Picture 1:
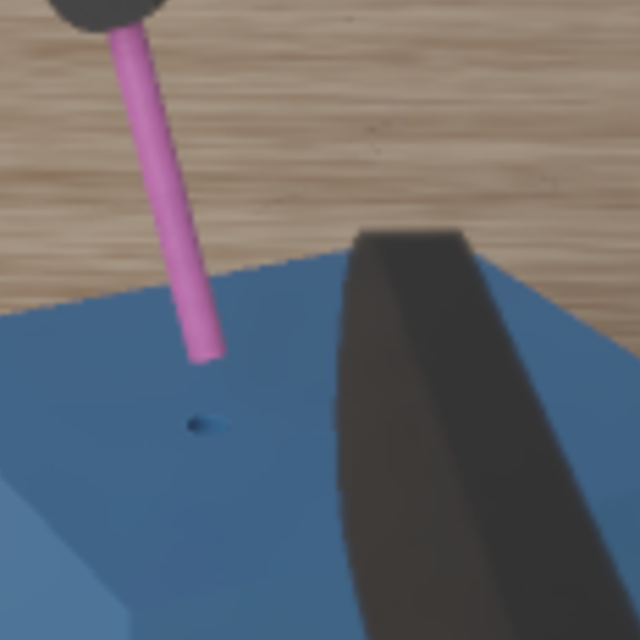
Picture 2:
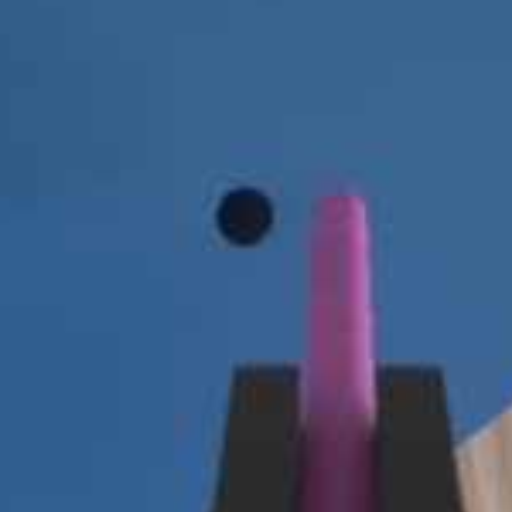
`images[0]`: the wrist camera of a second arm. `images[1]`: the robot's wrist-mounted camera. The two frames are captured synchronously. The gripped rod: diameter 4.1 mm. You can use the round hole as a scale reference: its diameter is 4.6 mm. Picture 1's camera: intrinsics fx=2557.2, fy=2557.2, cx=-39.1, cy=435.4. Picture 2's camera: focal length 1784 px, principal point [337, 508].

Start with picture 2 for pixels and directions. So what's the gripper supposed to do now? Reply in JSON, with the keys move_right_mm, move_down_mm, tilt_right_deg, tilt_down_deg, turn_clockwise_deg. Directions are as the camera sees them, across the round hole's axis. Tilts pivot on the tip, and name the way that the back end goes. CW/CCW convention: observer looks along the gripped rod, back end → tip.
{"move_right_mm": -5.1, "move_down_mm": 0.4, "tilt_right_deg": 12, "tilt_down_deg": -18, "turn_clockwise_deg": 0}
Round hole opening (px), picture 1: [207, 424]
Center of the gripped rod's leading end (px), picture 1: [208, 356]
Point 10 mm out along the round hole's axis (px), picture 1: [210, 343]
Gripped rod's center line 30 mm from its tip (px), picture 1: [139, 86]
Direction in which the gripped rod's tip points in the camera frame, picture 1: [0.26, 0.95, 0.18]
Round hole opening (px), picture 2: [244, 216]
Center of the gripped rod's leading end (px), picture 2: [337, 215]
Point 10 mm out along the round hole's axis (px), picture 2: [268, 221]
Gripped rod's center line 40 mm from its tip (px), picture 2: [337, 466]
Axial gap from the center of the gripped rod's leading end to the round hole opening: 10.8 mm
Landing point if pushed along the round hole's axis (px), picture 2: [307, 210]
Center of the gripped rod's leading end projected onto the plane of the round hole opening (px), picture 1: [205, 444]
